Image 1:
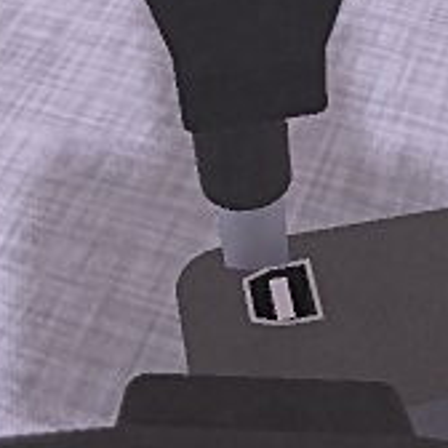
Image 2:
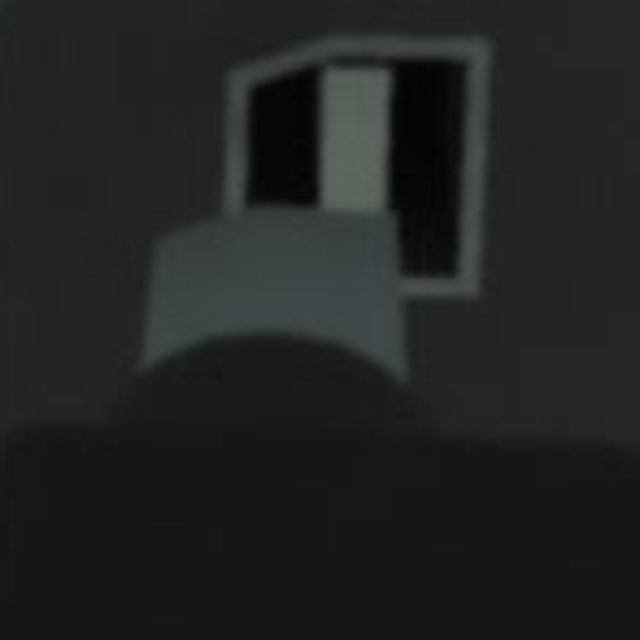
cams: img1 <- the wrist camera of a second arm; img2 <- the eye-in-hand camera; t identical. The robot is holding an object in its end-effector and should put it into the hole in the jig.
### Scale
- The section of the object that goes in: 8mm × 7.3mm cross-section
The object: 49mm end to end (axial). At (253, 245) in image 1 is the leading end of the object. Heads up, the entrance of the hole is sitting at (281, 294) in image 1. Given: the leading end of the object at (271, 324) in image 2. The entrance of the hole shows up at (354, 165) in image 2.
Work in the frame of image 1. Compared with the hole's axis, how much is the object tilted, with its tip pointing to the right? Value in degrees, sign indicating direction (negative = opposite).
0

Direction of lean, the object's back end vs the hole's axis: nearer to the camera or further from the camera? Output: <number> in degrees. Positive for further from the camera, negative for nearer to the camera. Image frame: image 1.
2

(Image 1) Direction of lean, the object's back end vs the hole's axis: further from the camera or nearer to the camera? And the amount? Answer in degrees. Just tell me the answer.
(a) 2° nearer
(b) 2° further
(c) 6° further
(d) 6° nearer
b
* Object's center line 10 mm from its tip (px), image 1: (246, 185)
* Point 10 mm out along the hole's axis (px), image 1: (276, 243)
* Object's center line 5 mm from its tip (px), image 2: (269, 405)
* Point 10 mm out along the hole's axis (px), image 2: (360, 313)
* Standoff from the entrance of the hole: 0.0105 m
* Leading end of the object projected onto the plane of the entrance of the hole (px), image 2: (274, 168)
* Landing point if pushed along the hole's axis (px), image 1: (259, 299)

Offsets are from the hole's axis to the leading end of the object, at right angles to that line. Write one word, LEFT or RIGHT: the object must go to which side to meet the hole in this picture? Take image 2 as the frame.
RIGHT
